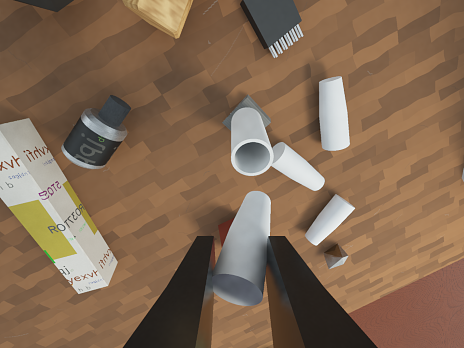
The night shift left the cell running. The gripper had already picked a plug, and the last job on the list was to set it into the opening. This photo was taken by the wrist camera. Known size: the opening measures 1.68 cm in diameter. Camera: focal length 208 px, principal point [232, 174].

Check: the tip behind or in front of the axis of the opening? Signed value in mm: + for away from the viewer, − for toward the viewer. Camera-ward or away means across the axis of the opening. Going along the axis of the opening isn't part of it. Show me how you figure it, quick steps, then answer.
Tip at [257, 201], opening at [252, 158]
Gap along the axis ≈ 8.4 mm
Pushed straight in, it lands at [255, 190]
Its miss has a component of 32.0 px away from the viewer
Scale that way ≈ 1.66 px/mm
Offset = 32.0 / 1.66 = 19.3 mm
Final answer: +19.3
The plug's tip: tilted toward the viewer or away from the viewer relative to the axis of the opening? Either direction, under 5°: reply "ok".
ok
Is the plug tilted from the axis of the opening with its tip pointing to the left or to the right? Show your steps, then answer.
Tip at [257, 201]
30 mm back along its center line: [244, 253]
If it were straight, that would be at [265, 255]
The difference has a component of 20.8 px to the left
At about 2.72 px/mm, that's 20.8 / 2.72 = 7.6 mm
Its rear end leans asin(7.6 / 30) = 15° that way, so its tip points to the right
Final answer: right
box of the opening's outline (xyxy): [234, 142, 270, 173]
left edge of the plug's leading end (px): [245, 200]
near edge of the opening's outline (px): [249, 142]
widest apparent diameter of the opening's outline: 36 px
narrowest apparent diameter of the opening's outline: 31 px
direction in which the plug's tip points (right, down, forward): [0.26, -0.54, 0.80]
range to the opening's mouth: 9.8 cm
